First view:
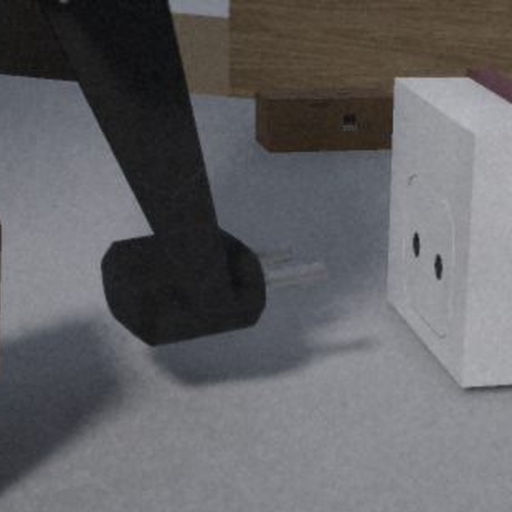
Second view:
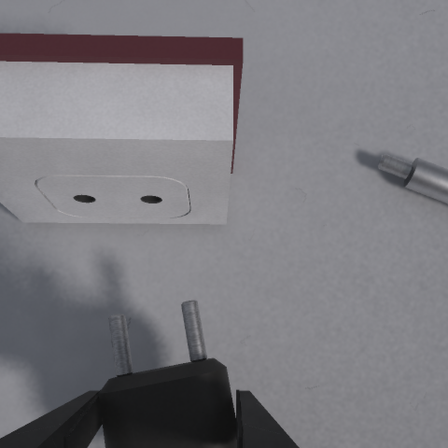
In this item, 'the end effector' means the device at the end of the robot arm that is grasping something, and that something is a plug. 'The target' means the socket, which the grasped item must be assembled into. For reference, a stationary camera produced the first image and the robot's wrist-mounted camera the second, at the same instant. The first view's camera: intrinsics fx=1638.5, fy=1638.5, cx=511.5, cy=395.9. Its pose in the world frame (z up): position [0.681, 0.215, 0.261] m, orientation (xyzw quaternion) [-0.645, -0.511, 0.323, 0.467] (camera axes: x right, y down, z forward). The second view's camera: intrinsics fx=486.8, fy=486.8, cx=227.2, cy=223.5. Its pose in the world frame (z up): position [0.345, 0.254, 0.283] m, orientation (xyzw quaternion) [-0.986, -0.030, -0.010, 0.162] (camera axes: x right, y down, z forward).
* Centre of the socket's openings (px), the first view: (427, 255)
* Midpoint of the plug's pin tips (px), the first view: (307, 260)
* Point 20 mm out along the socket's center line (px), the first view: (345, 258)
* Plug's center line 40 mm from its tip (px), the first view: (134, 293)
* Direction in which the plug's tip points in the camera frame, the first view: [0.87, -0.21, 0.45]
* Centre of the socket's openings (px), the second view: (118, 199)
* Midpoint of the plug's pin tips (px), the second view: (152, 308)
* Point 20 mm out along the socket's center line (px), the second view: (112, 267)
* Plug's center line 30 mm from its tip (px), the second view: (171, 429)
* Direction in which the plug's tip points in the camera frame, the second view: [-0.19, -0.96, 0.22]
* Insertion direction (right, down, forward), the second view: [0.00, -0.95, 0.32]
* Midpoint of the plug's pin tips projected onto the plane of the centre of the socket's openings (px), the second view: (158, 195)
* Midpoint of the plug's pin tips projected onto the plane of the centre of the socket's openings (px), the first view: (442, 255)
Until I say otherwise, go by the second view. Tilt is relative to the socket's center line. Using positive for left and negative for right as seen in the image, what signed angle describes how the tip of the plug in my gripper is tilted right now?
11.7°
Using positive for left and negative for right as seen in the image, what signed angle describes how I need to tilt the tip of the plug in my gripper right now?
-11.7°
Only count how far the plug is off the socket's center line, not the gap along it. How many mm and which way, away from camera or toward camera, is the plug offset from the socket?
5 mm toward the camera.
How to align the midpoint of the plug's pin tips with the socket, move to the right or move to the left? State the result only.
Left
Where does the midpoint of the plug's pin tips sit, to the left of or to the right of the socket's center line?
Right
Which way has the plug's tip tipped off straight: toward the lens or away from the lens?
Toward the lens, by 3.4°.
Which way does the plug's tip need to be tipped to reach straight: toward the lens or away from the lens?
Away from the lens, by 3.4°.
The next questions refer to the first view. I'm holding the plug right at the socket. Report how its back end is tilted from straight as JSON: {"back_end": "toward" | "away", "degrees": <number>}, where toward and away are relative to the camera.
{"back_end": "toward", "degrees": 9.0}
